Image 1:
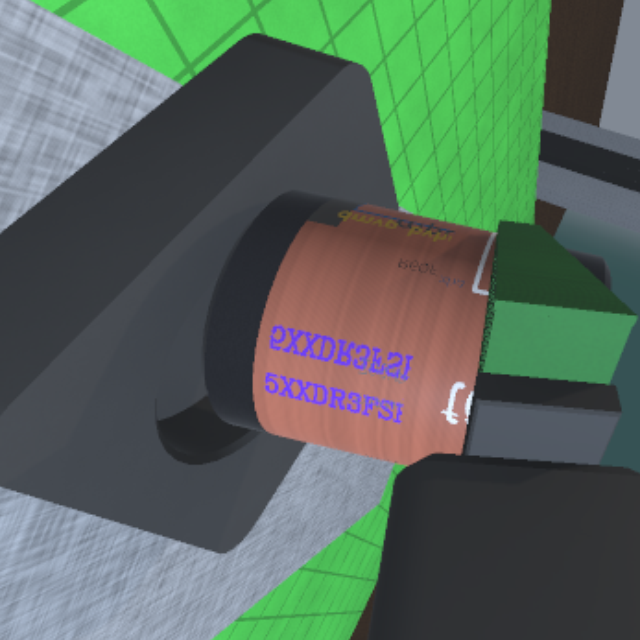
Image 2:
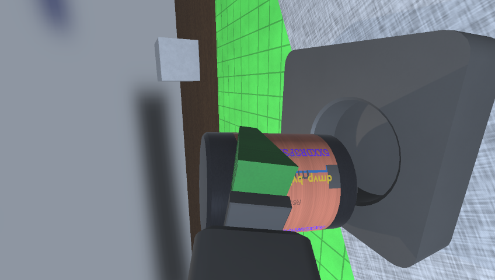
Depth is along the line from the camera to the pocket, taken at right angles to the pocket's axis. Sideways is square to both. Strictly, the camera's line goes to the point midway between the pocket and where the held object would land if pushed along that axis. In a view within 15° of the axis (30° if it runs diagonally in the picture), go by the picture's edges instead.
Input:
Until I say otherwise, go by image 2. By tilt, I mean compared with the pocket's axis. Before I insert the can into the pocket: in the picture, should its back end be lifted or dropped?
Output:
Dropped
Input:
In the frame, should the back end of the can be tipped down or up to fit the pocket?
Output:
down
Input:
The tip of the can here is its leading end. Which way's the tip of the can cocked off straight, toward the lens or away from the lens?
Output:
Toward
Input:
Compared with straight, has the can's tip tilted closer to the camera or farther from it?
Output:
Closer to the camera.
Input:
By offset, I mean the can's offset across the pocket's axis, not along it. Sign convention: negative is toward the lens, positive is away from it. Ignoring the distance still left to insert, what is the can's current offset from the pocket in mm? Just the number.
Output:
16.0
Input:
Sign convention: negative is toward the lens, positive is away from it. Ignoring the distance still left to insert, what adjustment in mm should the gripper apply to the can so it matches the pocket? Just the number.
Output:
-16.0
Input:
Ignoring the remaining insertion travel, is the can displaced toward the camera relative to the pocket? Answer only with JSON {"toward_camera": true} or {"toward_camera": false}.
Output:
{"toward_camera": false}
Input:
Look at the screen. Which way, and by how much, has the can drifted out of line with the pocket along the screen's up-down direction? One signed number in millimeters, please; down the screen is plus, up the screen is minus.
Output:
+16.3 mm
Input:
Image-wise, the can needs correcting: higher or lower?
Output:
Higher
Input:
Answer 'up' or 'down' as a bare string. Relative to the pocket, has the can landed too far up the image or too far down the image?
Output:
down
